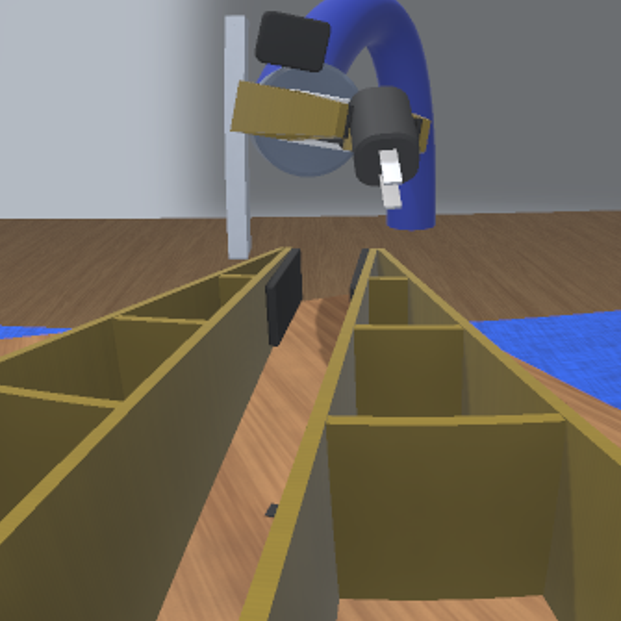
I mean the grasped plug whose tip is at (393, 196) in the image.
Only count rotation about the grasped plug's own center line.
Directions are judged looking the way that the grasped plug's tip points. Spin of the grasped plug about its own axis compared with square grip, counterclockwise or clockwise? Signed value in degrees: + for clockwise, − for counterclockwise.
19
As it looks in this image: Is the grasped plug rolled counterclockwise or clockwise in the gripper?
counterclockwise
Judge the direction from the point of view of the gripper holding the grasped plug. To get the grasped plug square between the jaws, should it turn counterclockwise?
yes
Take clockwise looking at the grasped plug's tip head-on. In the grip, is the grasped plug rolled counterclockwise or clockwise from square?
counterclockwise
